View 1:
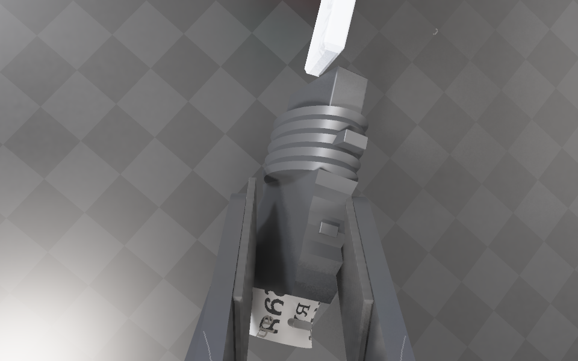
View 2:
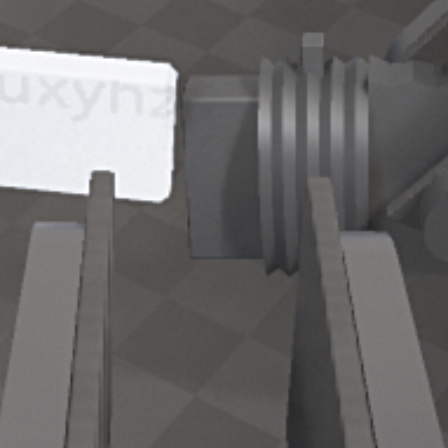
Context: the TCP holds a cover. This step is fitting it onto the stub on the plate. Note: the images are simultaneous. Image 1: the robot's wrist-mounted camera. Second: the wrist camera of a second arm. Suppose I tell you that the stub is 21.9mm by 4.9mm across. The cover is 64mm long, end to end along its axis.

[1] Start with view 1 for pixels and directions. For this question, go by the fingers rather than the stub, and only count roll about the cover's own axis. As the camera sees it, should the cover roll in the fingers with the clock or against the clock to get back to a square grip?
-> against the clock

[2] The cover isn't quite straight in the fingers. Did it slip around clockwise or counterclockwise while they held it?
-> It slipped around clockwise, 25 degrees.

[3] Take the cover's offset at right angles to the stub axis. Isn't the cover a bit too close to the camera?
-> No

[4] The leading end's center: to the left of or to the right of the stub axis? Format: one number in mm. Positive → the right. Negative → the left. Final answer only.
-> 3

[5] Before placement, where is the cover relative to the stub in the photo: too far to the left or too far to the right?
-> It's too far to the right.

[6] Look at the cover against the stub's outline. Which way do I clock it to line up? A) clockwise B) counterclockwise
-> B

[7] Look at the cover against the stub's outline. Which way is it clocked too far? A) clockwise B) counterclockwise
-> A

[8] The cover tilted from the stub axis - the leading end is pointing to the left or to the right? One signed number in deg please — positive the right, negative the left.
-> -1

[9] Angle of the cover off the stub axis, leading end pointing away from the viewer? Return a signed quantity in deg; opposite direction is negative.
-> 7
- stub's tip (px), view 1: (321, 64)
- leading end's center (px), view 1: (326, 87)
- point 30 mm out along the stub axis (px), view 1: (292, 184)
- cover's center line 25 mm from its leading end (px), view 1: (306, 178)
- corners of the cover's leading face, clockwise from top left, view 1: (289, 94), (338, 64), (369, 78), (317, 105)
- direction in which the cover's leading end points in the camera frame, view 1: [0.21, -0.95, 0.23]
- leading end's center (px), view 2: (188, 168)
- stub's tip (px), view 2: (172, 135)
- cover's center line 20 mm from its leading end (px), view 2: (325, 168)
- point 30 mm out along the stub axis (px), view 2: (385, 156)
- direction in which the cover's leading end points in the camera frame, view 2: [-0.99, 0.00, 0.14]
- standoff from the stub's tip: 2 mm
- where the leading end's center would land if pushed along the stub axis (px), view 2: (173, 166)
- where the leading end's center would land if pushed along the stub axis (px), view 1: (328, 79)

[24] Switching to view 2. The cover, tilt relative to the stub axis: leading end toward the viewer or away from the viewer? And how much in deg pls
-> 5° away
